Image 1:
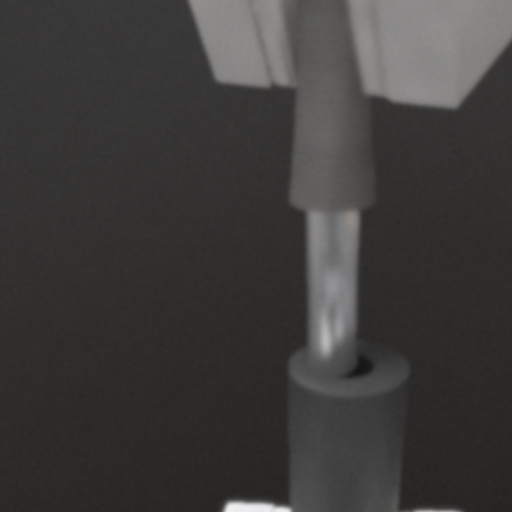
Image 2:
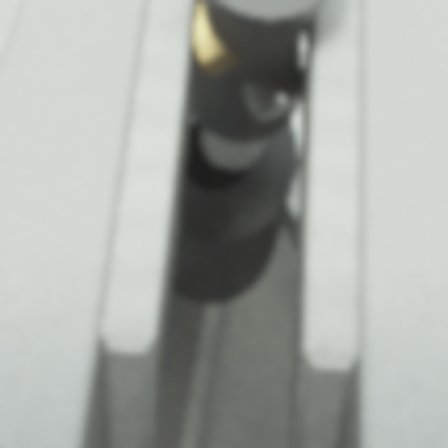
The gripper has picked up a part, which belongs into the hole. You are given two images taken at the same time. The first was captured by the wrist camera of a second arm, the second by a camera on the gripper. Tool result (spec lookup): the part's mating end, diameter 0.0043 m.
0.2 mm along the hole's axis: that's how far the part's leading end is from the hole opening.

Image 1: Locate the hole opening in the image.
(348, 365)
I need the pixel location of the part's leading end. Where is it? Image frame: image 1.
(331, 365)
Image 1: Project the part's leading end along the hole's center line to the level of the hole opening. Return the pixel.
(331, 367)
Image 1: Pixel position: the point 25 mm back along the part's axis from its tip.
(333, 71)
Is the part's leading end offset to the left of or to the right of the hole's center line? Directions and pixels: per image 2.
right
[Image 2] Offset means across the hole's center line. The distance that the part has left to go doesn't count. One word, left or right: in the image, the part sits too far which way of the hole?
right
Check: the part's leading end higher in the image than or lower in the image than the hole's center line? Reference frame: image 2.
higher
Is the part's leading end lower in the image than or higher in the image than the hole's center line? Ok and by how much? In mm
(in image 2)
higher, 1 mm
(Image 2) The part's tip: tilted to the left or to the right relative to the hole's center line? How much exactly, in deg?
left, 1 degree
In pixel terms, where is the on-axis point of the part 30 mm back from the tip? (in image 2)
(256, 11)
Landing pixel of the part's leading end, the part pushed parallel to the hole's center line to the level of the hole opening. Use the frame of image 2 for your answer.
(233, 137)
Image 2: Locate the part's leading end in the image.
(233, 136)
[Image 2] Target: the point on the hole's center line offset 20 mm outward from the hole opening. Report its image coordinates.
(218, 81)
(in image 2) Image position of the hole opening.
(214, 152)
